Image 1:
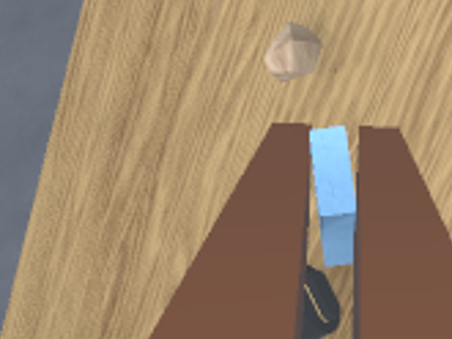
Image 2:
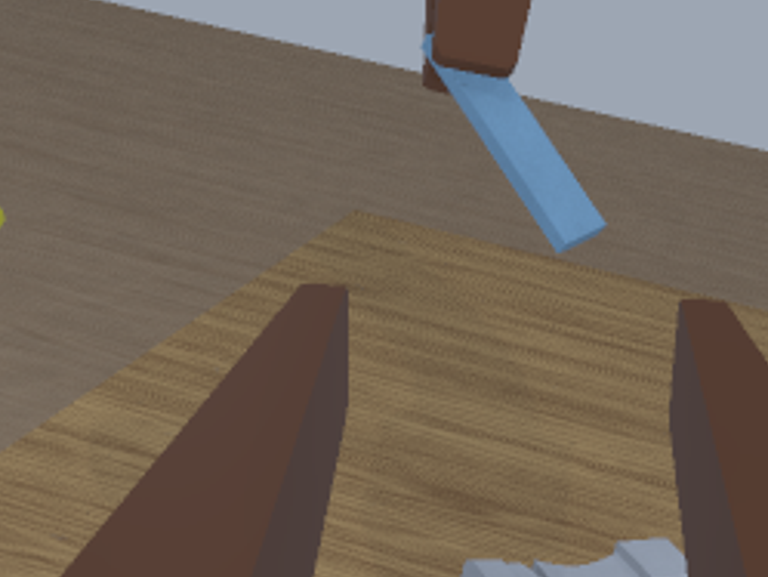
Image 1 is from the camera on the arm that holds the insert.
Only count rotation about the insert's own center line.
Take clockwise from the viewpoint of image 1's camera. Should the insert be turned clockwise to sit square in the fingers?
Yes
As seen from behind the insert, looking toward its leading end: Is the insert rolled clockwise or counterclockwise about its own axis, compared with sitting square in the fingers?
Counterclockwise
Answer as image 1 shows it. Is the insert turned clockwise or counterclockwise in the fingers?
Counterclockwise
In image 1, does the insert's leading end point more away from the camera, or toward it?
Away
